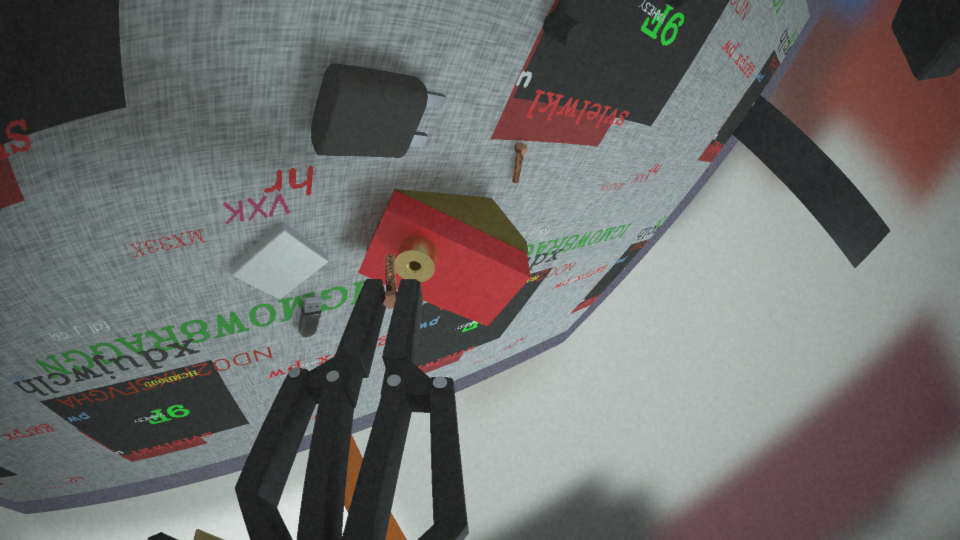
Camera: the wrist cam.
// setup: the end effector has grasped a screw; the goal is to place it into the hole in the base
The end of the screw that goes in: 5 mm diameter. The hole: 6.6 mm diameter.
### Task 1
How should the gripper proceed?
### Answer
Swing the screw's rear end 12° to the left and 5° away from the viewer, pivoting on its tip. Move the screw 13 mm to the right and 9 mm away from the viewer. Then push it straight in.
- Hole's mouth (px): [414, 267]
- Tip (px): [390, 257]
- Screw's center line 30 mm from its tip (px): [391, 298]
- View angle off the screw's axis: 37°
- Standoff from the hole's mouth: 9 mm
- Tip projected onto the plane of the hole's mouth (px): [393, 247]
